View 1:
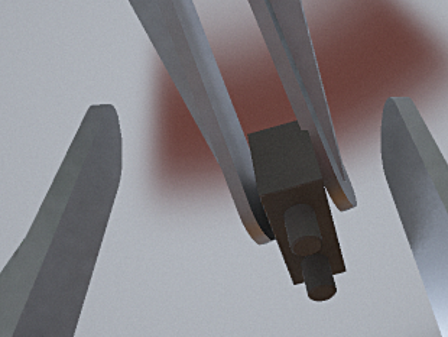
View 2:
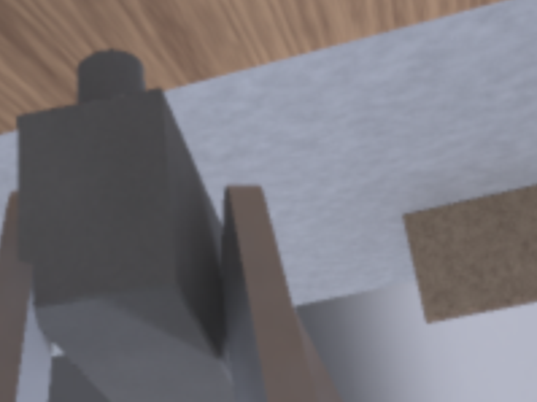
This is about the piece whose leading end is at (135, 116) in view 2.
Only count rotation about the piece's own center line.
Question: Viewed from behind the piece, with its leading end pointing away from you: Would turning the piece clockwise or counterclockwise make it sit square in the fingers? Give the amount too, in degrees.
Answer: Clockwise, 14 deg
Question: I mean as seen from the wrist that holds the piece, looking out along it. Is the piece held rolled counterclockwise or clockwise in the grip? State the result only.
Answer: Counterclockwise
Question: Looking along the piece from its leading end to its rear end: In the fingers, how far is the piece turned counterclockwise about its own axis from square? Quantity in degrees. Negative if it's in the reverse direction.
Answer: -14
